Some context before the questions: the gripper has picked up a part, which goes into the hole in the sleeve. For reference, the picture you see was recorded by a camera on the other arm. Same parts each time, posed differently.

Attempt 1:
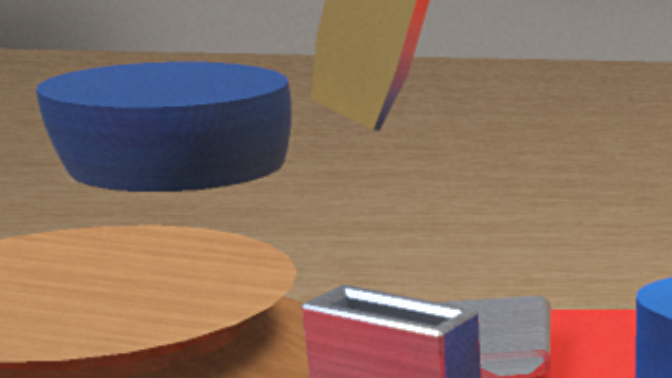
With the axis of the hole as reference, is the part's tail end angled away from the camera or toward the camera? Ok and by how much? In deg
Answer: Away, 5°
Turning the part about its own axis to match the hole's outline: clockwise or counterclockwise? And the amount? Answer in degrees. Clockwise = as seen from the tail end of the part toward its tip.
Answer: Counterclockwise, 12°
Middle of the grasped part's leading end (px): (344, 115)
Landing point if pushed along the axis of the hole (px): (362, 300)

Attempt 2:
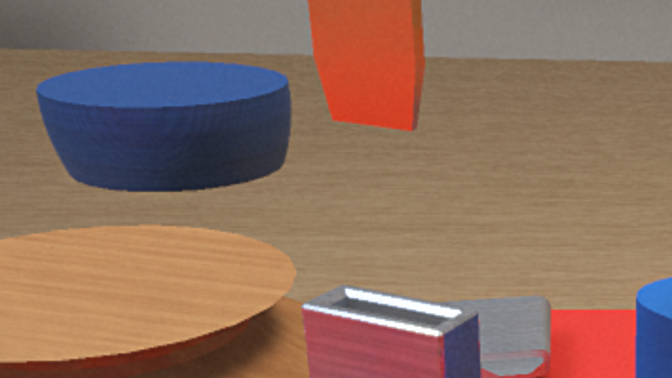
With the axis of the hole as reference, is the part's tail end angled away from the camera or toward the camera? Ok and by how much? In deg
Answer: 0°
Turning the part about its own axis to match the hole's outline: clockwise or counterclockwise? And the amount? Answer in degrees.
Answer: 0°
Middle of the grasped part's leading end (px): (374, 124)
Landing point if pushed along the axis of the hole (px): (389, 306)

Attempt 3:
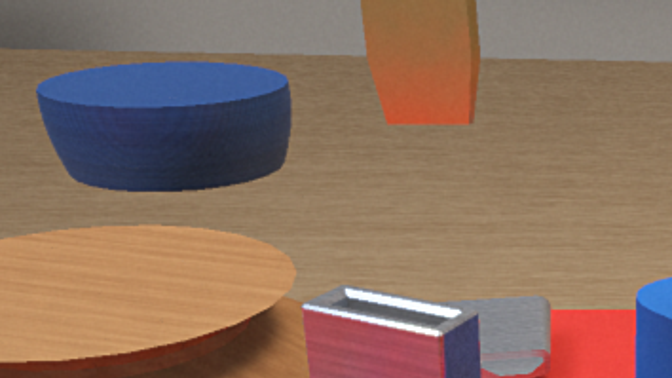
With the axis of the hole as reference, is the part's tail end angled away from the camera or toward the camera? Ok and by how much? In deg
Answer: Away, 8°
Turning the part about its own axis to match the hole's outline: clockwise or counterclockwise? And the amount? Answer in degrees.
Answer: 0°
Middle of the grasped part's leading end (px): (429, 123)
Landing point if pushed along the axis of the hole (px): (441, 316)

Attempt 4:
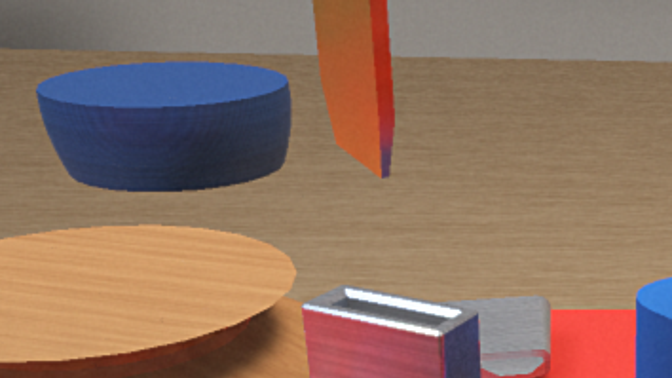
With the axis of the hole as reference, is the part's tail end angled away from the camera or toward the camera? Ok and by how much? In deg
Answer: Toward, 10°
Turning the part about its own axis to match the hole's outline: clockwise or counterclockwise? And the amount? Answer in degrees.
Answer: Counterclockwise, 28°
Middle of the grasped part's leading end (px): (362, 160)
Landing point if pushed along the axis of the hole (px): (376, 314)

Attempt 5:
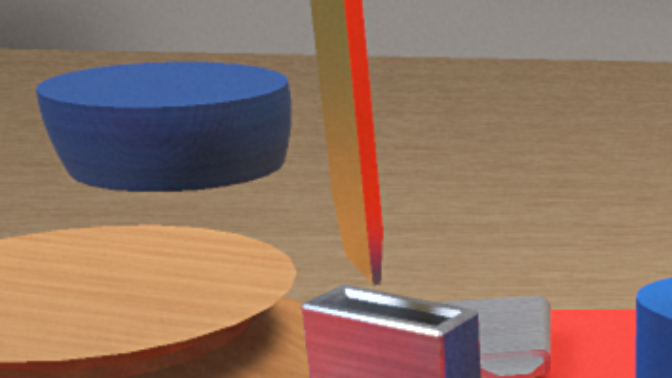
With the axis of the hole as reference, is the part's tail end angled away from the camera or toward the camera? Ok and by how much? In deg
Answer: Toward, 3°
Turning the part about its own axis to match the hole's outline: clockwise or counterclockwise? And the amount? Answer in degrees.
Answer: Counterclockwise, 37°
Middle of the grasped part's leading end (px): (362, 269)
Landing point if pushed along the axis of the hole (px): (365, 303)

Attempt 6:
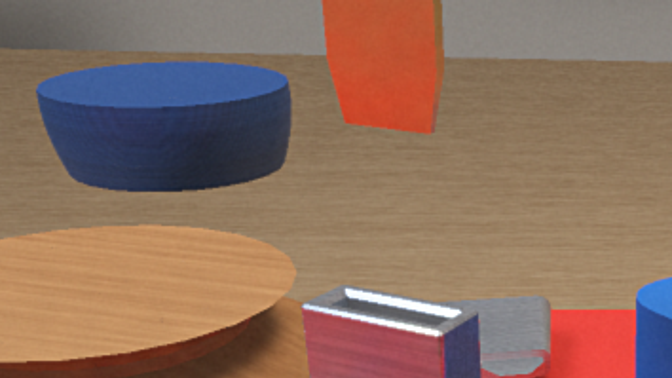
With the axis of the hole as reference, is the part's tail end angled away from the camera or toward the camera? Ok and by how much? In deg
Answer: Toward, 1°
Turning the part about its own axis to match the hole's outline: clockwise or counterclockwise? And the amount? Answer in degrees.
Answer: Clockwise, 5°
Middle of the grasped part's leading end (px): (389, 127)
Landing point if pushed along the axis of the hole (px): (403, 309)

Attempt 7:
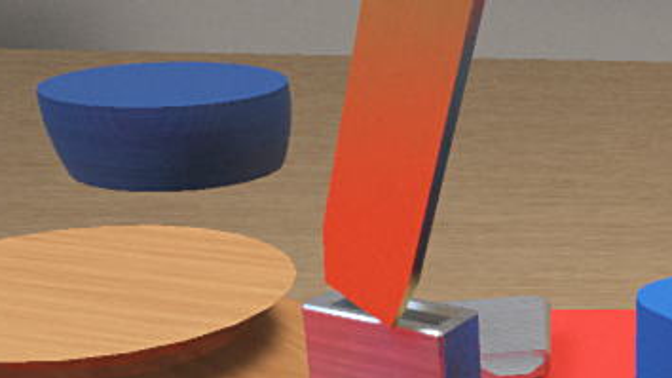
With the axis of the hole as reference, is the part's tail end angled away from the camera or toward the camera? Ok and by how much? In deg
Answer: Toward, 13°
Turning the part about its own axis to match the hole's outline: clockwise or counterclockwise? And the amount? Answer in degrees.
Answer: Counterclockwise, 8°
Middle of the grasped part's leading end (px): (360, 304)
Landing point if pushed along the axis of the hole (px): (361, 319)

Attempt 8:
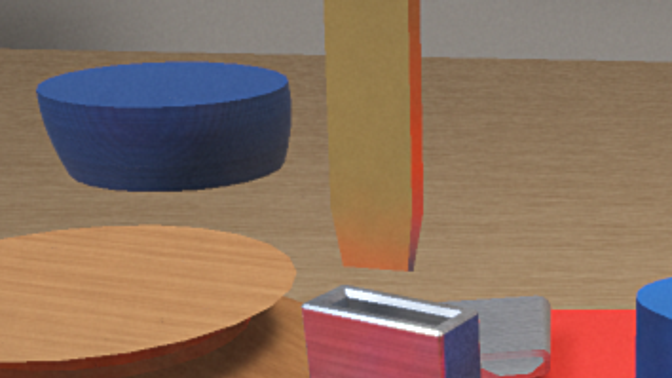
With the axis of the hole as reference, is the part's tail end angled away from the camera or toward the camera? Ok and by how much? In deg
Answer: Away, 15°
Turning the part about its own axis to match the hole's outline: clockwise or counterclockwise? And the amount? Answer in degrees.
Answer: Counterclockwise, 10°
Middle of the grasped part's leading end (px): (377, 268)
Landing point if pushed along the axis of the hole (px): (381, 307)
